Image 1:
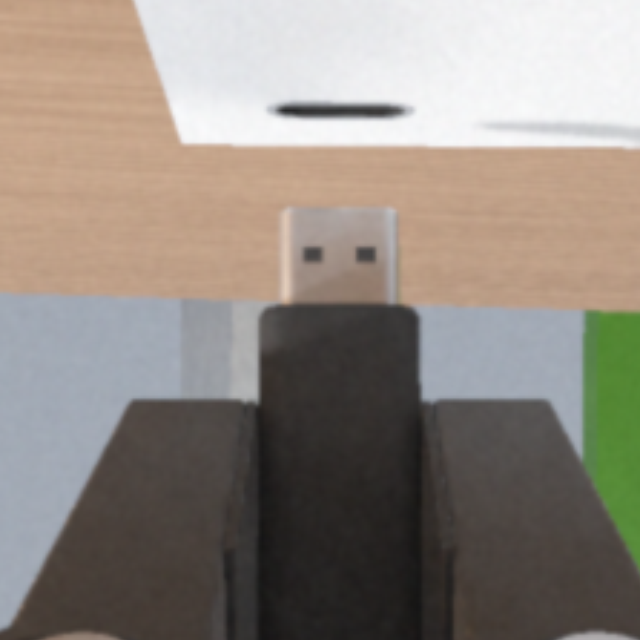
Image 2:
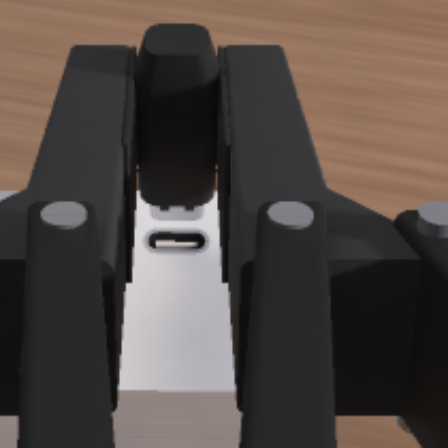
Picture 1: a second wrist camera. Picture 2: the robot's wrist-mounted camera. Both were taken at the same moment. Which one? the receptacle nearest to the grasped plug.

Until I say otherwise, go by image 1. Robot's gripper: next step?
It's lined up and straight, so slide it straight in.
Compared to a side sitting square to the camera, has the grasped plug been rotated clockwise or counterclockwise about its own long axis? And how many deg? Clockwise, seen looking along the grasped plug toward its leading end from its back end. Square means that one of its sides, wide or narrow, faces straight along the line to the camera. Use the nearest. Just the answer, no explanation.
0°
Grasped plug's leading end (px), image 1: [339, 211]
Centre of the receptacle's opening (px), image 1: [340, 110]
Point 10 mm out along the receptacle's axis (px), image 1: [339, 253]
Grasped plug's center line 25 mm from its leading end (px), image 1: [339, 572]
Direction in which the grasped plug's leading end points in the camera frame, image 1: [0.00, -1.00, 0.06]
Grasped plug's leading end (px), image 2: [177, 214]
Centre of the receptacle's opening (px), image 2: [176, 240]
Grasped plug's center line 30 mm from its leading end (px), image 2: [177, 88]
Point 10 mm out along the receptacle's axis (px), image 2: [177, 204]
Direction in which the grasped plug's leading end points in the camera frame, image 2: [0.00, 0.63, 0.78]
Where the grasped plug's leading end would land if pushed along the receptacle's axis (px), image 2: [176, 239]
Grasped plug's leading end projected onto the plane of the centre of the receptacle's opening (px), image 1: [340, 111]
